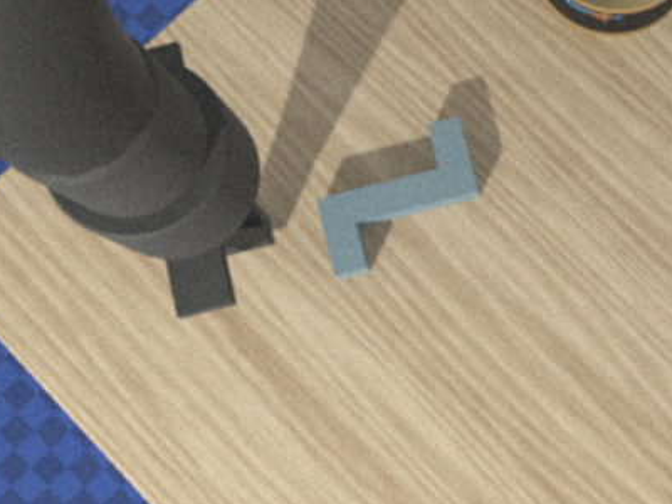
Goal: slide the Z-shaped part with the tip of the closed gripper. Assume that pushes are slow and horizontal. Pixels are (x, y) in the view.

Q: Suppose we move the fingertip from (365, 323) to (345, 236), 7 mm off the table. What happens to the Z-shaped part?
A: It slides, and turns clockwise by about 20° (seen from above).

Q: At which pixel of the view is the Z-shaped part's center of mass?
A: (398, 198)
